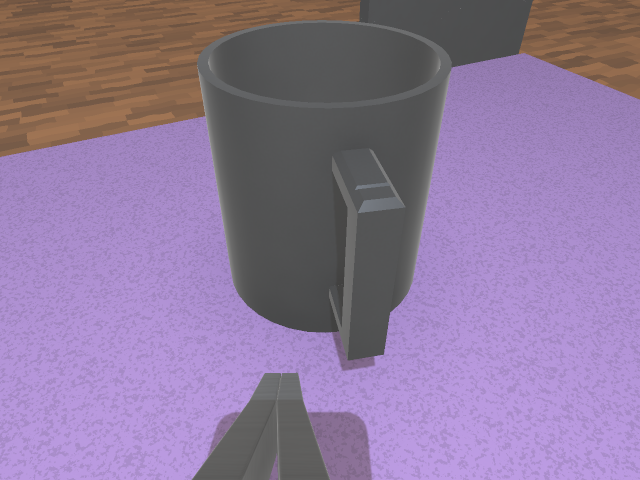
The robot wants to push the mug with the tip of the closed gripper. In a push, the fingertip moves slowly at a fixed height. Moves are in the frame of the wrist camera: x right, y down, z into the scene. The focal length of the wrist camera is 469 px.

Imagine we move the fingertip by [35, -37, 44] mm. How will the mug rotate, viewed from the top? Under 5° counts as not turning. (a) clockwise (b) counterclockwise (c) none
b

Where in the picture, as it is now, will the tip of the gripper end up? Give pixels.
[376, 270]

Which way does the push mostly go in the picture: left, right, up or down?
up

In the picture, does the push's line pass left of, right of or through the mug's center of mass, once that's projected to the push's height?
Right of it
